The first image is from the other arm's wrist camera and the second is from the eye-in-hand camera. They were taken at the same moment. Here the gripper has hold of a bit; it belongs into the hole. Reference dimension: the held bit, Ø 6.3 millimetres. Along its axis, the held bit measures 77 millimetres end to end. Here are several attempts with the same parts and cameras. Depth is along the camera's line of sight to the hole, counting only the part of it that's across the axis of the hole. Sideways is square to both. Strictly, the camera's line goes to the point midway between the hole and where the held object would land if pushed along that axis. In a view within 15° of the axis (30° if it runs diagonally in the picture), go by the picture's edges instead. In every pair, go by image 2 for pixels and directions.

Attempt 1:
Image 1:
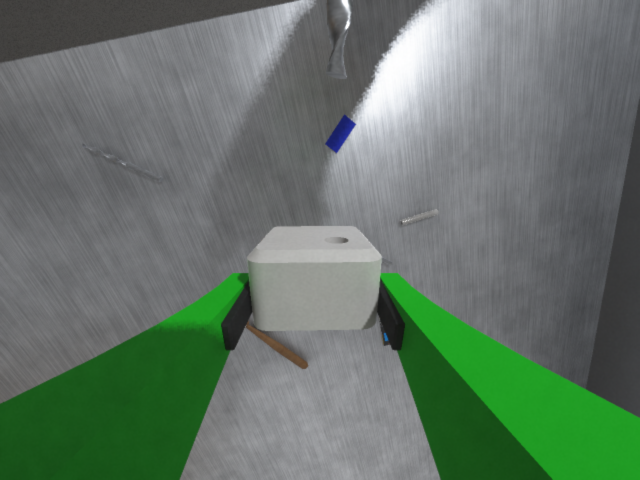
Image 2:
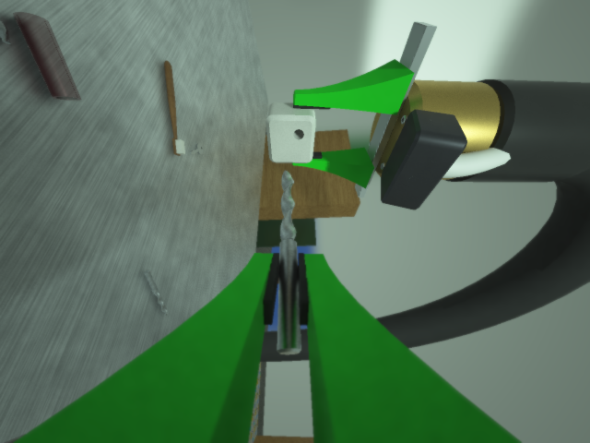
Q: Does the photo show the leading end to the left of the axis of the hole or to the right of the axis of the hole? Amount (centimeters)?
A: 0.58 cm left
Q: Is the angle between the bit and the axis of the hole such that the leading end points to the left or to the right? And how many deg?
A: 2.1 deg left
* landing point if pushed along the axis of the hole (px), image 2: (289, 134)

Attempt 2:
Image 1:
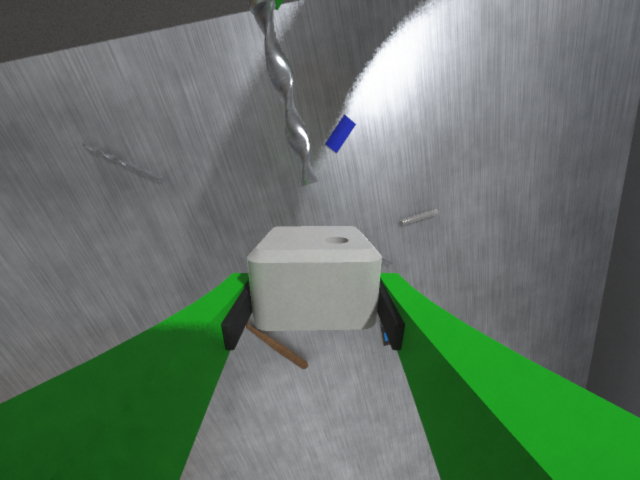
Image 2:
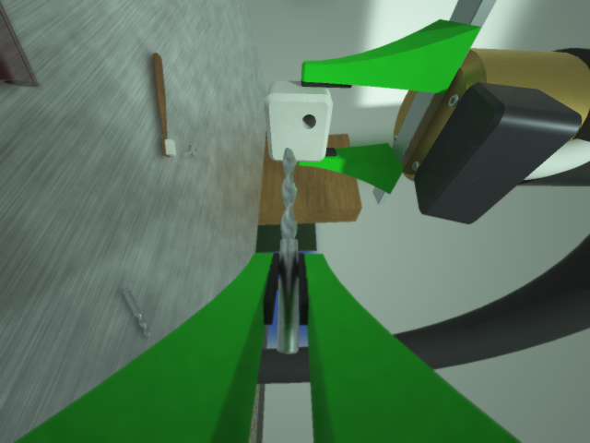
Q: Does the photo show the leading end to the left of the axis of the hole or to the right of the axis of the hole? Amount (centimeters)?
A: 0.91 cm left
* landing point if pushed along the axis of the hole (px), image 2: (290, 136)

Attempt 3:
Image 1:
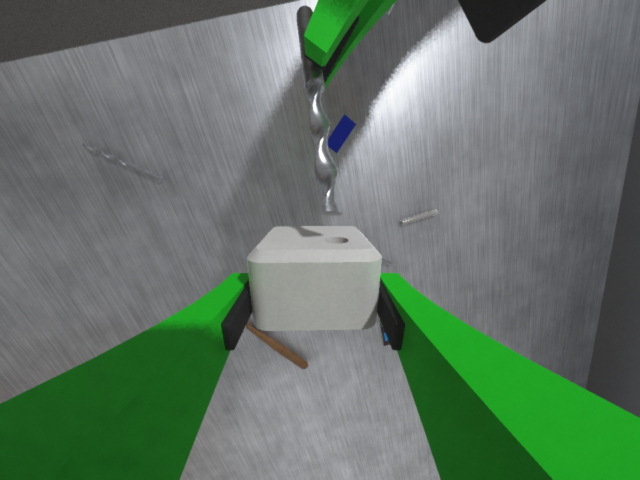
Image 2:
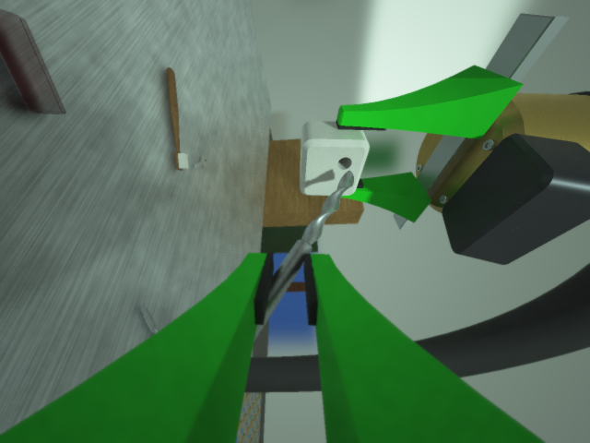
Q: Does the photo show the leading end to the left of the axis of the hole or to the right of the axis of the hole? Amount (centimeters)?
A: 0.12 cm right
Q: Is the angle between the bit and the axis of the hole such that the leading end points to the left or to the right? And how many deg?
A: 31.1 deg right
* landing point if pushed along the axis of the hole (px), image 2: (348, 166)

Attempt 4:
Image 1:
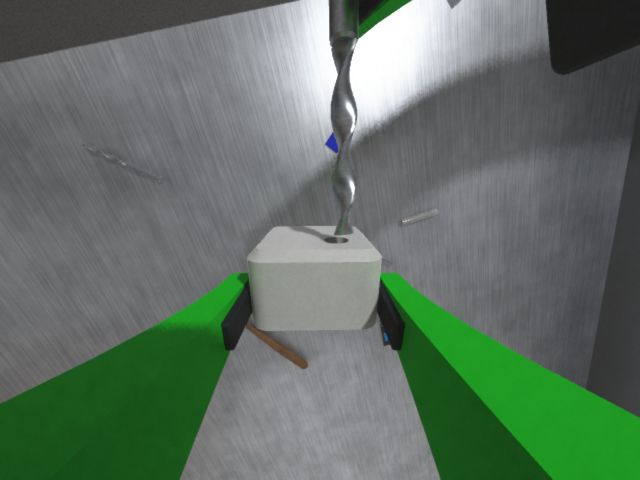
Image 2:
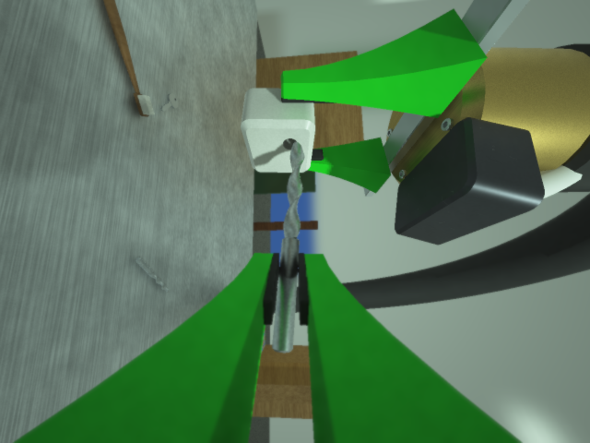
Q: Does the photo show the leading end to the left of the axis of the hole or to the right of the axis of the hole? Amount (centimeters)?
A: 0.35 cm right
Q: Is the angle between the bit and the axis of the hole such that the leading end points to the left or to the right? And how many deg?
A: 3.9 deg right
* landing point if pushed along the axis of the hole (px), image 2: (298, 141)

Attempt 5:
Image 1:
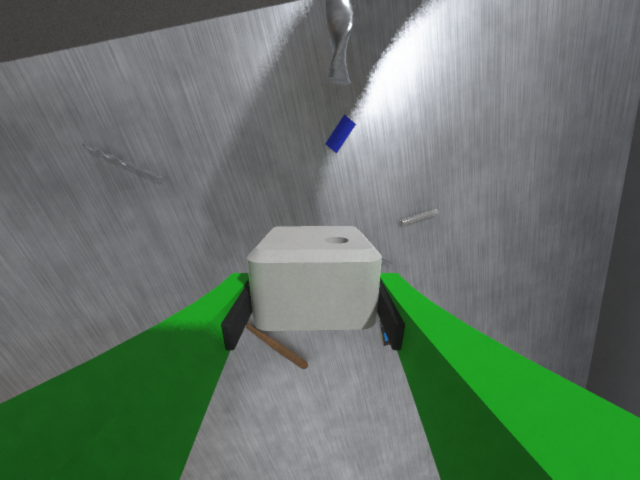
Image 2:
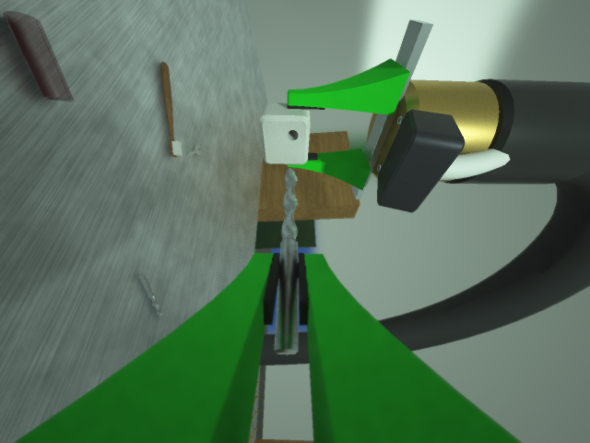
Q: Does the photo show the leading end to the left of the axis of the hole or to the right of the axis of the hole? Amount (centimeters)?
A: 0.00 cm
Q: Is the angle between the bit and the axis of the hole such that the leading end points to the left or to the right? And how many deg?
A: 0.0 deg
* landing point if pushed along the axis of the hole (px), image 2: (292, 135)

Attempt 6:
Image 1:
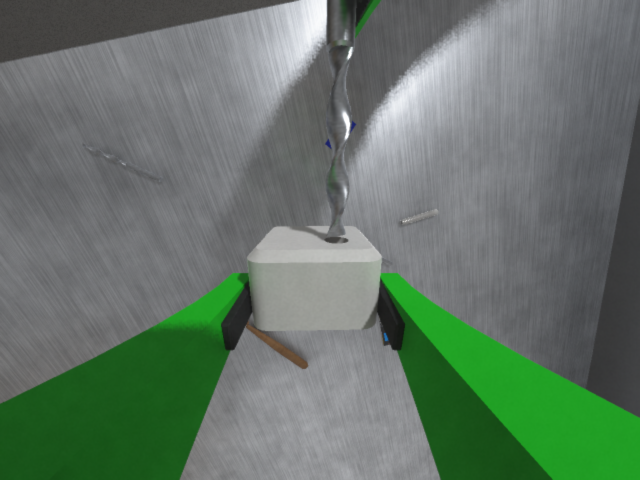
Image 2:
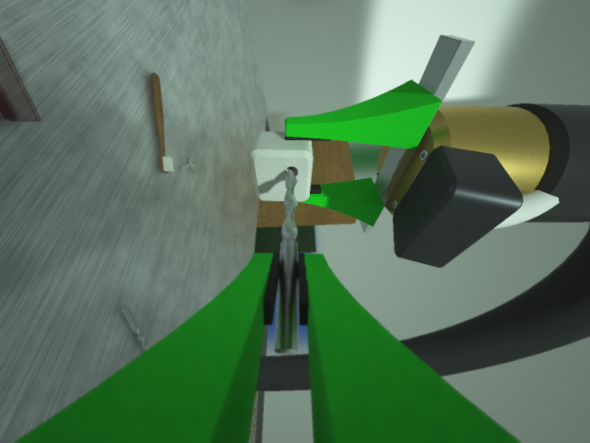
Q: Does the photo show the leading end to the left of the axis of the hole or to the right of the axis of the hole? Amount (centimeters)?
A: 0.00 cm
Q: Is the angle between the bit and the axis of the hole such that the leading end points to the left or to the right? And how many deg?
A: 0.0 deg
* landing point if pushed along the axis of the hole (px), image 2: (291, 172)
